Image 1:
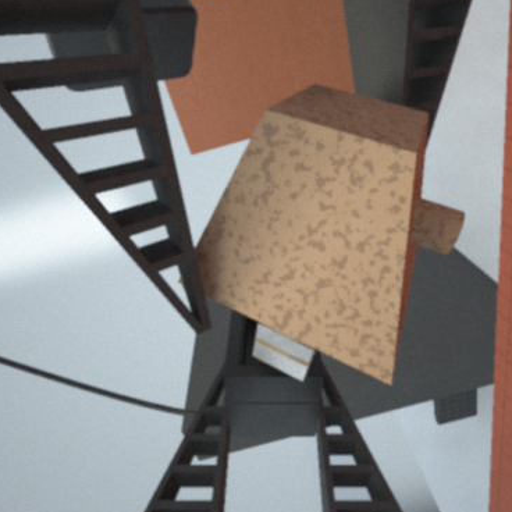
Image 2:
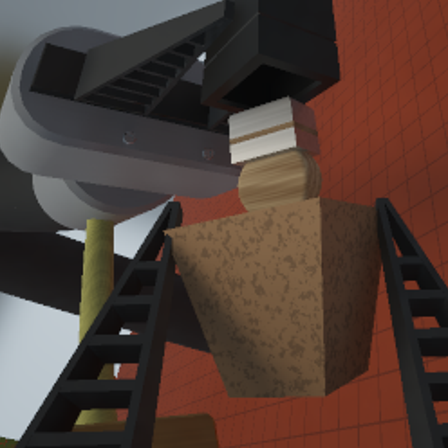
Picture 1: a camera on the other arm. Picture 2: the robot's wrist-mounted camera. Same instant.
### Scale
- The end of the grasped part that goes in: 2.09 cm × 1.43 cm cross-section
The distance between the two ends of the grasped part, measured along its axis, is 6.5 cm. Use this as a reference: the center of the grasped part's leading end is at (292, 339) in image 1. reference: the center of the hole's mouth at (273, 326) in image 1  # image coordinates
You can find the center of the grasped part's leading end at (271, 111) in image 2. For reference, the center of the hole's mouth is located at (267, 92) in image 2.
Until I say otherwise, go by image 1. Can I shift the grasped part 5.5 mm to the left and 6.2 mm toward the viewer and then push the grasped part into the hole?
No. That move goes the wrong way. Swing the grasped part's back end 8 deg to the left, pivoting on its tip. Twist it 25 deg anticlockwise, as seen from its back end. Shift the grasped part 5.5 mm to the left and 6.2 mm away from the viewer. Then guide it straight in.
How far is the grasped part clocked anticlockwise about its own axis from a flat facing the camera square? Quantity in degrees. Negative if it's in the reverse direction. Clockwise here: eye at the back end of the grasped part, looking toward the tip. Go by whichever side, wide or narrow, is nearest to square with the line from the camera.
-10
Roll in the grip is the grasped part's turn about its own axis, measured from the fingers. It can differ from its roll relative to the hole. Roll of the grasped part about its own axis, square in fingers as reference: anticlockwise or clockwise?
Anticlockwise
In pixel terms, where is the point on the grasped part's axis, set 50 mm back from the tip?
(334, 186)
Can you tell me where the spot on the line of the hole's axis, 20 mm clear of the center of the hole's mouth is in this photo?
(273, 277)
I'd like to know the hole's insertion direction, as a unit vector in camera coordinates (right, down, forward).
[0.00, 0.83, 0.56]
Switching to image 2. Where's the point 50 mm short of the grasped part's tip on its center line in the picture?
(293, 306)
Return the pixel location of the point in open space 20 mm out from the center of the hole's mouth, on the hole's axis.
(267, 161)
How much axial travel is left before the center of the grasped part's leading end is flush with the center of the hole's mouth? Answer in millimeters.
2.0 mm
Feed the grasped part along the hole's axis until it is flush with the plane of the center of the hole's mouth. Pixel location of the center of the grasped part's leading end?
(271, 105)
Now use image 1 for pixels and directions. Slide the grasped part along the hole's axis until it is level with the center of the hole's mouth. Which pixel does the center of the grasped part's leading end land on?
(291, 344)
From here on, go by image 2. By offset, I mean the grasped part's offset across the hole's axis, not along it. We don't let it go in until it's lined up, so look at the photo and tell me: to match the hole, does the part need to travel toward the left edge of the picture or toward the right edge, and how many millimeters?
Toward the left edge, 1.0 mm
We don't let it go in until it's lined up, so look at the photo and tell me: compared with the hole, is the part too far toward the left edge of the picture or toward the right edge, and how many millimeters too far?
Toward the right edge, 1.0 mm
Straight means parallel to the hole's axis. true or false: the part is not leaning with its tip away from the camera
true
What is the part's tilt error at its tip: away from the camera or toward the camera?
The tip is off by 6° toward the camera.
